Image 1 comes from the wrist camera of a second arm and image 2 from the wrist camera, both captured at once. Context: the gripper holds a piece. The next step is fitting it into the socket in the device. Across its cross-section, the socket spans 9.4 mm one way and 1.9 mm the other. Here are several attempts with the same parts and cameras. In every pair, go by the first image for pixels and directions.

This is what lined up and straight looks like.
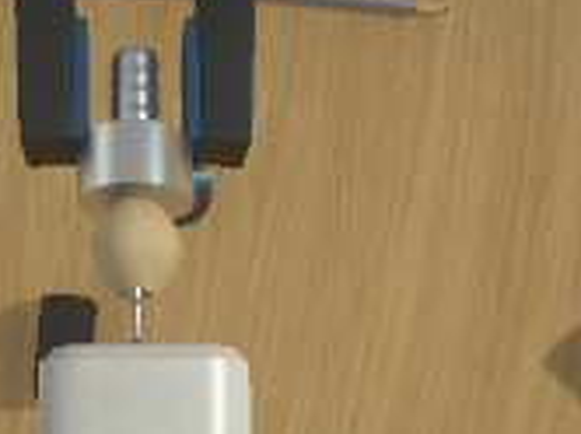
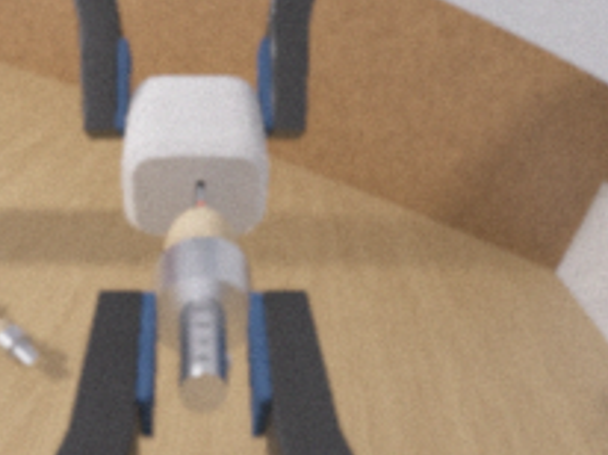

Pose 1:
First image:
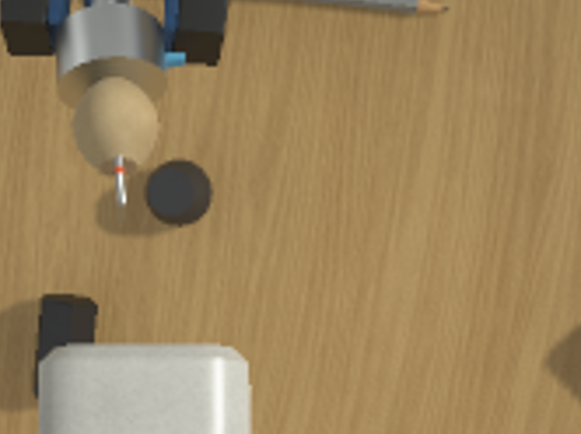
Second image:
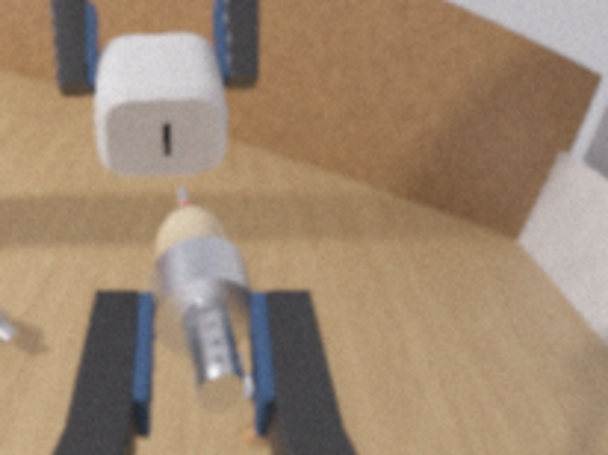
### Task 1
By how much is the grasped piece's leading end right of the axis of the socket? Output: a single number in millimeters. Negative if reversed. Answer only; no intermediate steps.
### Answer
-2.1
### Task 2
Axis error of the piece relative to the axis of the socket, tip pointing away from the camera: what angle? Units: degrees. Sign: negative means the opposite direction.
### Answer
-1
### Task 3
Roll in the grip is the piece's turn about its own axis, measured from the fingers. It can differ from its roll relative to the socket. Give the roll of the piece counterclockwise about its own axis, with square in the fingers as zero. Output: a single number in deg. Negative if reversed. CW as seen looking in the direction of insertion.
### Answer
0
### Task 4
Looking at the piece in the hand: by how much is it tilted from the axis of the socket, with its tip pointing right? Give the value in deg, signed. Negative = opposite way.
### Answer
4
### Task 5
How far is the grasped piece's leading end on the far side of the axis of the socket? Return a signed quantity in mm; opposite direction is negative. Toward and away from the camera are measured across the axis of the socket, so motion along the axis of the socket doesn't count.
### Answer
0.3
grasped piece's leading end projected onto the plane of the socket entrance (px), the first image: (121, 354)
